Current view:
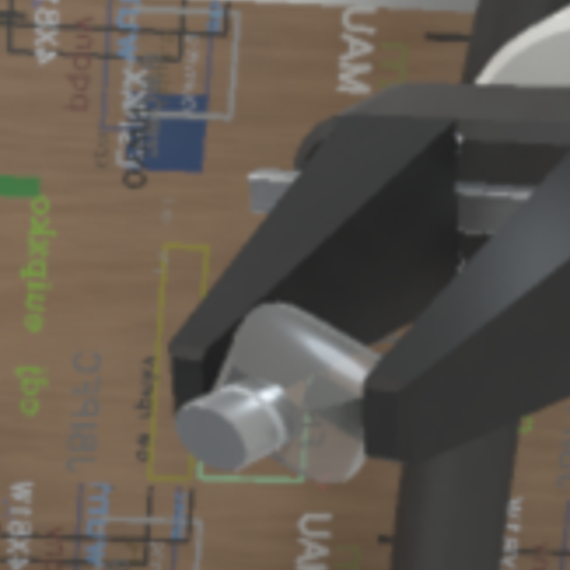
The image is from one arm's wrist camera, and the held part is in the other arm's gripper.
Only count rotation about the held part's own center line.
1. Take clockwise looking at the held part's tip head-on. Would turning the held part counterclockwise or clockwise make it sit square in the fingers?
counterclockwise

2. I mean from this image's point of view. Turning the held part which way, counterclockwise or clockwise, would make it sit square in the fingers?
counterclockwise

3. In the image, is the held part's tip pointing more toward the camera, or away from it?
toward
